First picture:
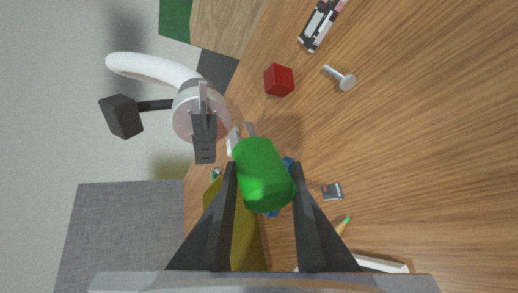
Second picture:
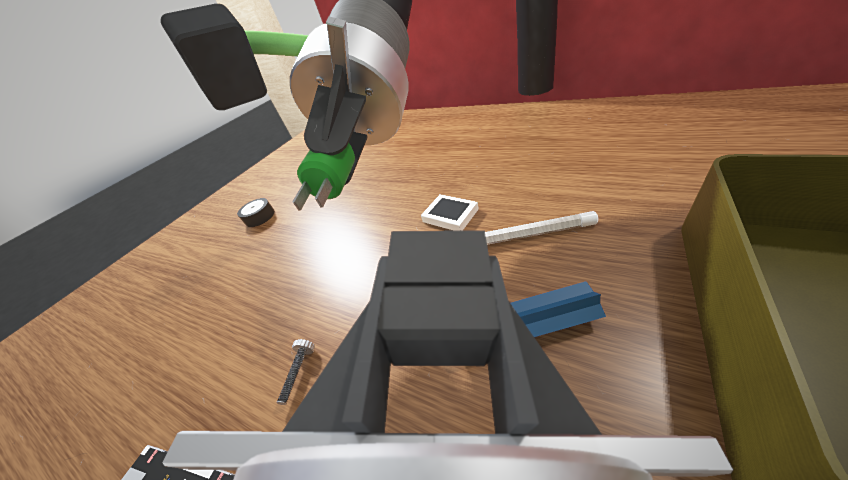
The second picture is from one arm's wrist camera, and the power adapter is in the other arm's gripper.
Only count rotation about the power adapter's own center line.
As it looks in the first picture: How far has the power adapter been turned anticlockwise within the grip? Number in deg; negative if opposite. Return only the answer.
-23
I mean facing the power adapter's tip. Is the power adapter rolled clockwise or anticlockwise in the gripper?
anticlockwise
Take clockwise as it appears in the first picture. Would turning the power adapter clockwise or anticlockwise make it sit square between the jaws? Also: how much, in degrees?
anticlockwise, 23 degrees
